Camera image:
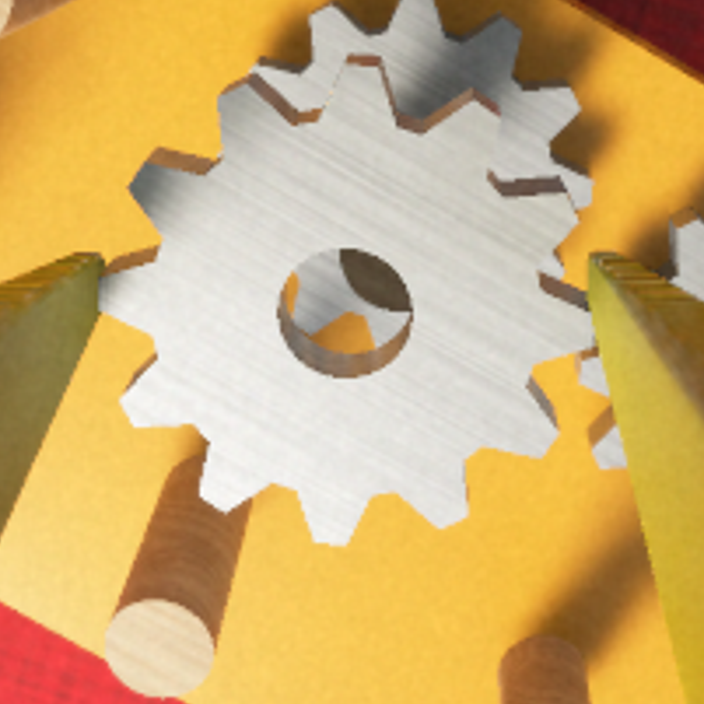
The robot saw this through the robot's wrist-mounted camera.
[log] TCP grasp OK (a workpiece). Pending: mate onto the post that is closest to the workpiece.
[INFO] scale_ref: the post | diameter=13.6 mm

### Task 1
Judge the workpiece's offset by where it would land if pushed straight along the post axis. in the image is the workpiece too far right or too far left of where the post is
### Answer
too far left
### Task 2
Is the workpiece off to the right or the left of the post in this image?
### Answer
The left
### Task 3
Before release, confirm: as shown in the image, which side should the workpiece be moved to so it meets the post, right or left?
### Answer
Right
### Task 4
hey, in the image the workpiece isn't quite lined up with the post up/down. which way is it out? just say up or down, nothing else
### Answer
down
